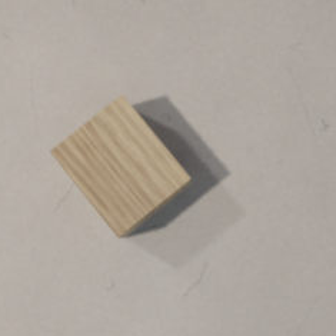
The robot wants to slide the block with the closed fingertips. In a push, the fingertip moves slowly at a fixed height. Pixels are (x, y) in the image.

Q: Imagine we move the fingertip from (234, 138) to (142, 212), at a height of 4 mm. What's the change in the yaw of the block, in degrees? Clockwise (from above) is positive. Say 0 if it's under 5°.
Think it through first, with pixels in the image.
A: In the image, it goes mostly left.
The center of mass is at (123, 168).
The push's line passes below the center of mass.
Pushing left, below the center of mass, turns it clockwise.
Answer: 47
